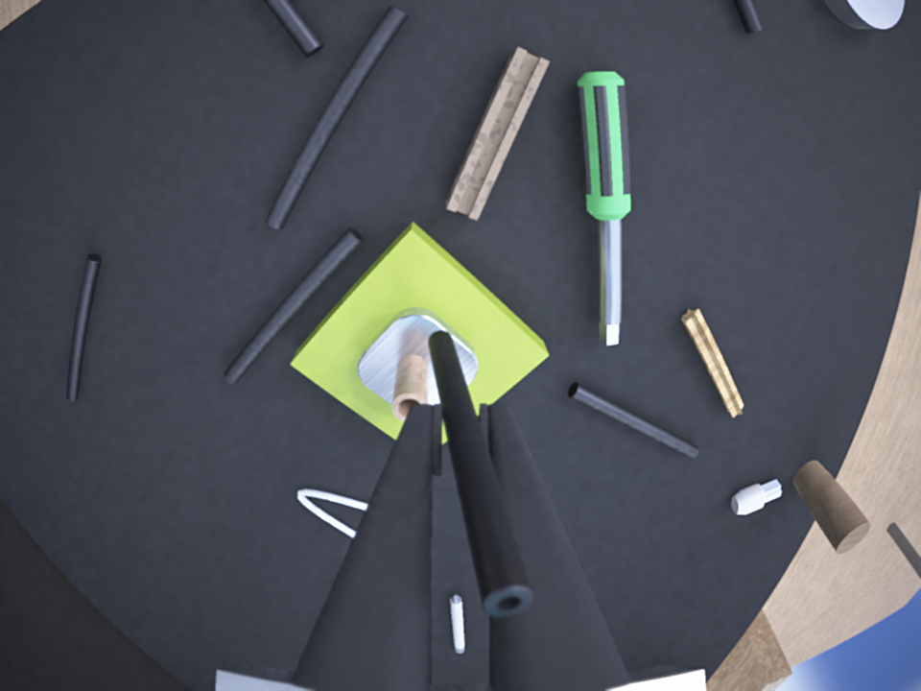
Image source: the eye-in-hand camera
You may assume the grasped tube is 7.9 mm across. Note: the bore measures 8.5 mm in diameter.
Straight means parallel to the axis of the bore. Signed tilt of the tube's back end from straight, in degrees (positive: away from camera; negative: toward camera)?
-4°

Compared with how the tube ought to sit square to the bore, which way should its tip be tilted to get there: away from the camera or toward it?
Toward it

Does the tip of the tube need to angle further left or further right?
Further right

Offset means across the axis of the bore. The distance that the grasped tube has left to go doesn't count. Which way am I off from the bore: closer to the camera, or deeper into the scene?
Closer to the camera.

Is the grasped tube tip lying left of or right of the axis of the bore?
Right

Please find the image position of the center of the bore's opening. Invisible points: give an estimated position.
(410, 408)

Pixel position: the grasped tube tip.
(440, 341)

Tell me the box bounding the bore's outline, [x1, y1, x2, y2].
[397, 398, 422, 418]

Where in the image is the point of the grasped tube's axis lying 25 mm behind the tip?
(450, 381)

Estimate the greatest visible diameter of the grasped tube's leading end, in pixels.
25

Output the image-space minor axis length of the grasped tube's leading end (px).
23

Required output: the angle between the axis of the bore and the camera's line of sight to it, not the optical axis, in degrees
36

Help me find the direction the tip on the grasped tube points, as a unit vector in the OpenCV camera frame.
[-0.14, -0.42, 0.89]

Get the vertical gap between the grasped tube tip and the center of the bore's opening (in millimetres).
5

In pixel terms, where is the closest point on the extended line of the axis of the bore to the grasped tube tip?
(409, 416)

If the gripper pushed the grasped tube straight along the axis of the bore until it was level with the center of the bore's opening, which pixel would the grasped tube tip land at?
(440, 334)

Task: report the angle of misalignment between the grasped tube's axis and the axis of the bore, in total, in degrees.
6
